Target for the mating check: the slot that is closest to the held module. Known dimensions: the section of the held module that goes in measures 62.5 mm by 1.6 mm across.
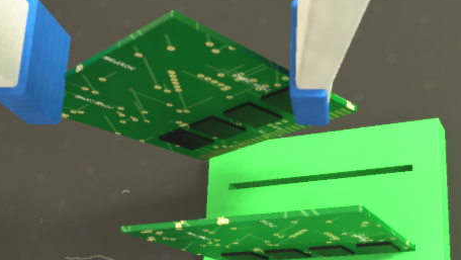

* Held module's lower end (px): (272, 136)
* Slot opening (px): (316, 177)
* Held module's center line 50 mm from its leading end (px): (110, 72)
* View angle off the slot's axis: 28°
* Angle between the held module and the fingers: 39°
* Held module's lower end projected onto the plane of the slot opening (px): (302, 159)
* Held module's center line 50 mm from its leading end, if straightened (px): (166, 55)
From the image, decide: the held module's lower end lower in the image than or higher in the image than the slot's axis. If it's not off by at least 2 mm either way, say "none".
Higher
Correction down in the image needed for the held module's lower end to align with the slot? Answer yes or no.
Yes
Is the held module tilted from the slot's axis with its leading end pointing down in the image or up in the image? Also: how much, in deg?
0°
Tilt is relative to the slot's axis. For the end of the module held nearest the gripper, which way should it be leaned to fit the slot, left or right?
right
